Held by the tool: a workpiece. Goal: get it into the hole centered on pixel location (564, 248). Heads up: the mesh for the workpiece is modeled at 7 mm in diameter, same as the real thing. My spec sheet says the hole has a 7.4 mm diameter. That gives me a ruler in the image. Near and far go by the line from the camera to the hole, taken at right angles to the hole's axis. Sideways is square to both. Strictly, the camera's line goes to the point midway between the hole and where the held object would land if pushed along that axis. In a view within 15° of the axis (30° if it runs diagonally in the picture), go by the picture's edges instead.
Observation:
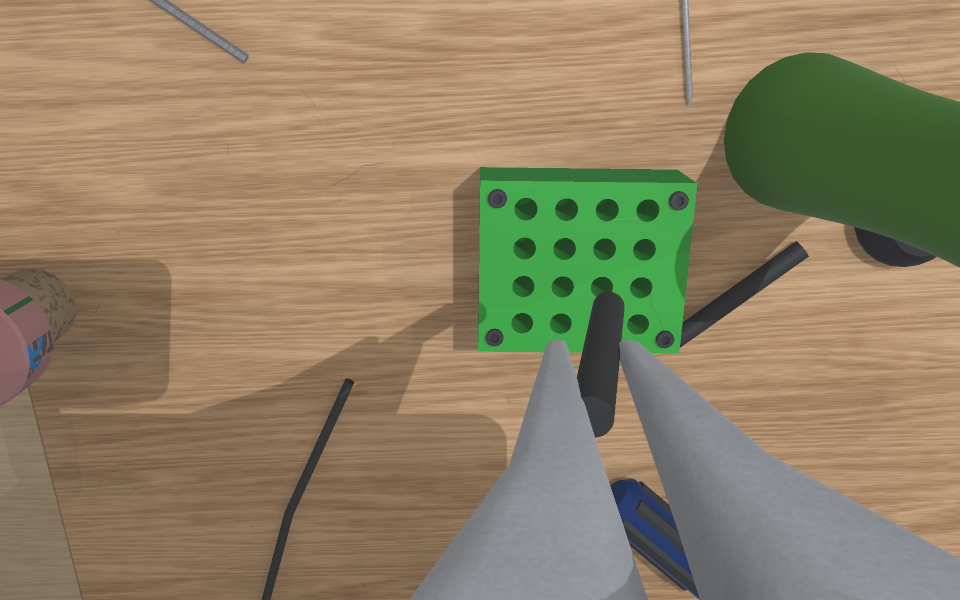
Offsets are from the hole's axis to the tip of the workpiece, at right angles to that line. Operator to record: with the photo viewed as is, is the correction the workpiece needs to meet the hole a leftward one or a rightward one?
Leftward
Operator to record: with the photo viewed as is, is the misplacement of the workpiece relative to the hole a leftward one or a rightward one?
Rightward
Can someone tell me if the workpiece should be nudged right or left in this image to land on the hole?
It should be nudged left.
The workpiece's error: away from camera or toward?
Toward the camera.
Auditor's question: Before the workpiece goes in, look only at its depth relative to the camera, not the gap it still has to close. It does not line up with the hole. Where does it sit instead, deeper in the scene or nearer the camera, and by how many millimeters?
Nearer the camera, 7.7 mm
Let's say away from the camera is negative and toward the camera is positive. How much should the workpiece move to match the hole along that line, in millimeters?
-7.7 mm
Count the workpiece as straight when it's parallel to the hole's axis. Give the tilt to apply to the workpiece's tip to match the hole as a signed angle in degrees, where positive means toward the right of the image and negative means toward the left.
-10°
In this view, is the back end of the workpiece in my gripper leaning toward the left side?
Yes
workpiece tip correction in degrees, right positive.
-10
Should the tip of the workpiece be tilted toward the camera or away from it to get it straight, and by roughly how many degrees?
Toward the camera, 6°
